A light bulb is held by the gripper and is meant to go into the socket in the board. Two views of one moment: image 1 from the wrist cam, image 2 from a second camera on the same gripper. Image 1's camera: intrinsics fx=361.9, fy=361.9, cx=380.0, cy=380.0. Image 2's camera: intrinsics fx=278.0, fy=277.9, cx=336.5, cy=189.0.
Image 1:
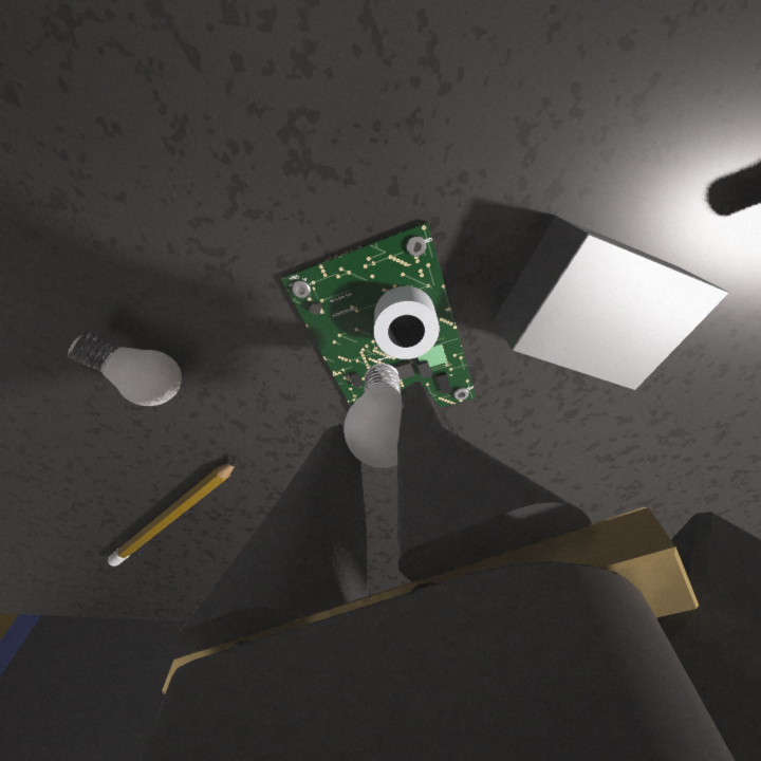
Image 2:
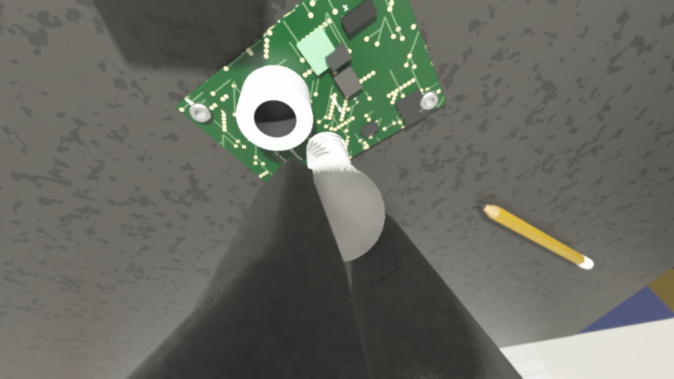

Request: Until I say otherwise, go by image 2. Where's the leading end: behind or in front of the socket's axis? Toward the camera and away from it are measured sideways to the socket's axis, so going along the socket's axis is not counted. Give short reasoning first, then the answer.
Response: Image 2: leading end at (326, 148), socket at (275, 119)
Image 1: leading end at (382, 377), socket at (406, 331)
Let g be the gap along the axis, d the offset away from image 2's camera, and s the offset to the right in image 2
s ≈ 14.6 mm
In image 2 it looks 6.3 mm out along the axis: 0.5 g + 0.86 d - 0.15 s = 6.3
In image 1 it looks 14.3 mm out along the axis: 0.48 g - 0.35 d + 0.81 s = 14.3
Solving: g = 8.7 mm, d = 4.8 mm
So: behind
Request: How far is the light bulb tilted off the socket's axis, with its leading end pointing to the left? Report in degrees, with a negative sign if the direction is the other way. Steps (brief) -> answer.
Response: Leading end at (326, 148)
30 mm back along its center line: (339, 228)
If it were straight, that would be at (339, 228)
The difference has a component of 0.0 px to the left
At about 4.55 px/mm, that's 0.0 / 4.55 = 0.0 mm
Its back end leans asin(0.0 / 30) = 0° that way
So: 0
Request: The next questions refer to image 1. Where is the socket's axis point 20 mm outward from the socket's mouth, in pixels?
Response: (410, 363)
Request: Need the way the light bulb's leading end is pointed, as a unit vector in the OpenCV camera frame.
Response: [0.00, -0.59, 0.81]
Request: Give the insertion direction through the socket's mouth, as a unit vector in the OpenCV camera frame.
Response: [0.00, -0.59, 0.81]
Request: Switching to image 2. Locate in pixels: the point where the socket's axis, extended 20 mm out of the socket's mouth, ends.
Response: (272, 160)
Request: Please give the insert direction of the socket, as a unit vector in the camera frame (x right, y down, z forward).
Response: [-0.12, -0.69, 0.72]
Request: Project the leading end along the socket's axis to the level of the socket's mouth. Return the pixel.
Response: (323, 132)
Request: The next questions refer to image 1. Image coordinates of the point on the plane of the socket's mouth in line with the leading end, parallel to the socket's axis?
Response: (381, 363)
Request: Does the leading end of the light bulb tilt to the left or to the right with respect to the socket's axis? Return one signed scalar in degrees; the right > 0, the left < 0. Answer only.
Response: 0
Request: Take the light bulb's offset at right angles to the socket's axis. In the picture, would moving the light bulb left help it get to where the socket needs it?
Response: No
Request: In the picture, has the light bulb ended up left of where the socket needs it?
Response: Yes
